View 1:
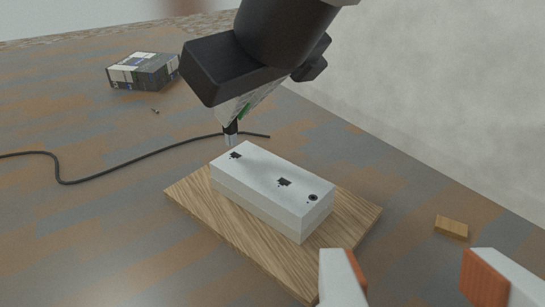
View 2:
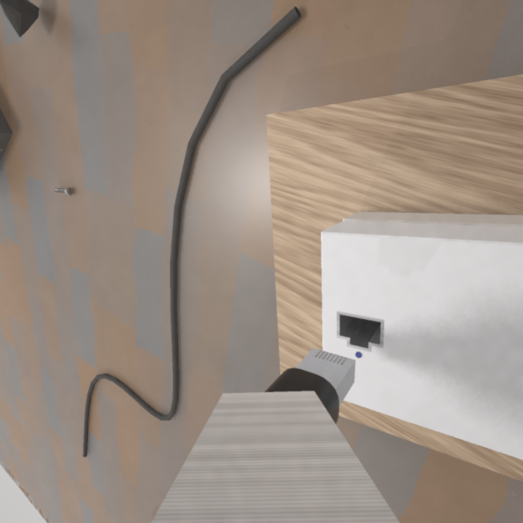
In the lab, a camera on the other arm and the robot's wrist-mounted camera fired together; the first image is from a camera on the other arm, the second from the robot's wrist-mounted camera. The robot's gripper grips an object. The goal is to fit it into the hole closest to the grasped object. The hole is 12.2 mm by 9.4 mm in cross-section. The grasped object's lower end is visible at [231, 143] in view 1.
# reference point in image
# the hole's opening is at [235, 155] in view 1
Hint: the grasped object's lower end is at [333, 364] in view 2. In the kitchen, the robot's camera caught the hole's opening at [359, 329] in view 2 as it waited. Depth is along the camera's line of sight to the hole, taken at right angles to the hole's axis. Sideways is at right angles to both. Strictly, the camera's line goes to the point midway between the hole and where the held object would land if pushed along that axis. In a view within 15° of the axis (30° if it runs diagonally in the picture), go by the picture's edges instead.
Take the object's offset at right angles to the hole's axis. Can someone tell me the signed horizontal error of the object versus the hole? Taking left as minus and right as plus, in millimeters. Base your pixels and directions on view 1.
-3.4 mm
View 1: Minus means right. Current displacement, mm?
3.4 mm
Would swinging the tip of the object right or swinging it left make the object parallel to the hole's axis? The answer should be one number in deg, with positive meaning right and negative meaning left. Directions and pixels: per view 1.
0
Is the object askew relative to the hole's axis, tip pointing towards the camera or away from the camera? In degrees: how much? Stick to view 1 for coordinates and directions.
0°
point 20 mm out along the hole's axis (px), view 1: [234, 139]
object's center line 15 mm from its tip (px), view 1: [230, 131]
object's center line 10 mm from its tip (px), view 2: [318, 384]
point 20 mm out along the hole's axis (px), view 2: [334, 362]
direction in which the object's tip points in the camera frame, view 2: [0.56, -0.27, 0.78]
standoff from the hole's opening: 16.2 mm
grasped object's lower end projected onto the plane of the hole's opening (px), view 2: [354, 337]
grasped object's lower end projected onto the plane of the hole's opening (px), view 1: [232, 155]
